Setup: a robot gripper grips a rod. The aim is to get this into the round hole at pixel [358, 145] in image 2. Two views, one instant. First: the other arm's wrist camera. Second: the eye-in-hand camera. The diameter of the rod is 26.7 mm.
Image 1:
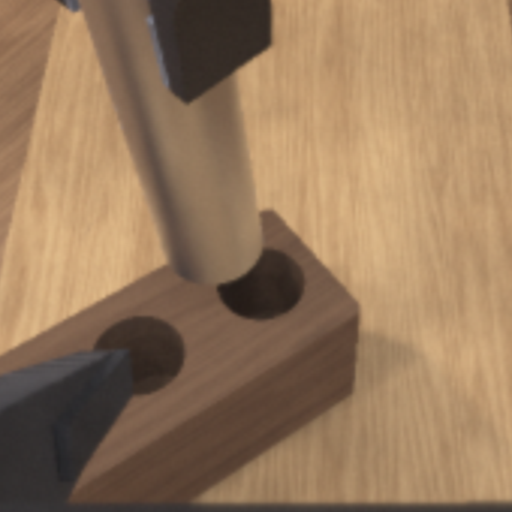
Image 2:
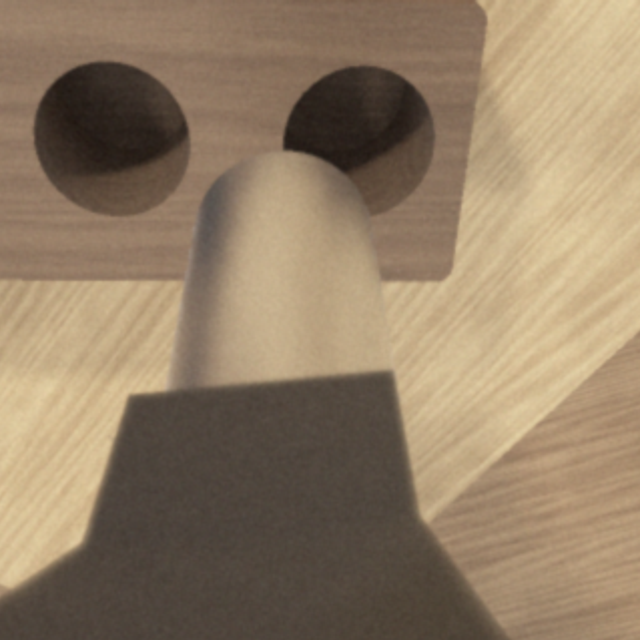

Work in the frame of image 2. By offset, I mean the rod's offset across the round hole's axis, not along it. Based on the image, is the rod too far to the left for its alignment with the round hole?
Yes
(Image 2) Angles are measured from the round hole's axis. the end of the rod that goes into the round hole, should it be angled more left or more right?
left
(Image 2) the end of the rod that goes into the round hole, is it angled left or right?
right
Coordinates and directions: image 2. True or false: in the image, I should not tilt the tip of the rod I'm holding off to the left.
False
